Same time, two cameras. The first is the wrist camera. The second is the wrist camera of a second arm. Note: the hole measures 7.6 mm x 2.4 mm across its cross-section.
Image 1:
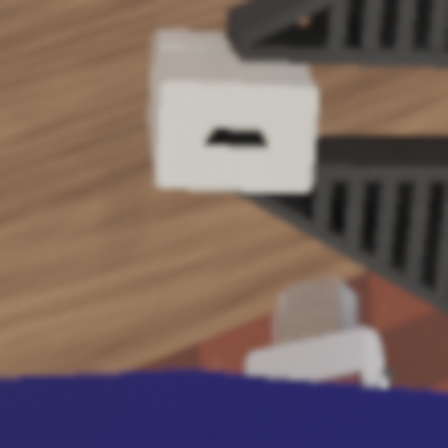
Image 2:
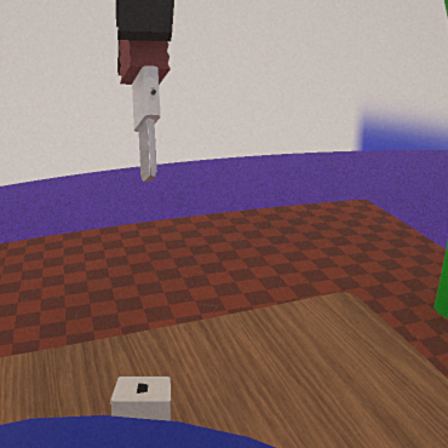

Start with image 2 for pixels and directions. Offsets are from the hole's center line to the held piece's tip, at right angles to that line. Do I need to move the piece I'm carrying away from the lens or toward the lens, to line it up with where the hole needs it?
I need to move it away from the lens.

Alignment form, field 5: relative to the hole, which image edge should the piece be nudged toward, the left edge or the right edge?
Left edge

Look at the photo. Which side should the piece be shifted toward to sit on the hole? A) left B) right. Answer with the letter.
A

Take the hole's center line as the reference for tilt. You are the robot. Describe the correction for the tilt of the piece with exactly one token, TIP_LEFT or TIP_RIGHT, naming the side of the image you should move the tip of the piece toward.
TIP_LEFT

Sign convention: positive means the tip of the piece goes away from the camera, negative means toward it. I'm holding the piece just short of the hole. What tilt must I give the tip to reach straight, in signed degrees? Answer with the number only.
8

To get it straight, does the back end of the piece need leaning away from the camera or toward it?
Toward the camera

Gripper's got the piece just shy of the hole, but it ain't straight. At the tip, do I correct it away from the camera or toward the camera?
Away
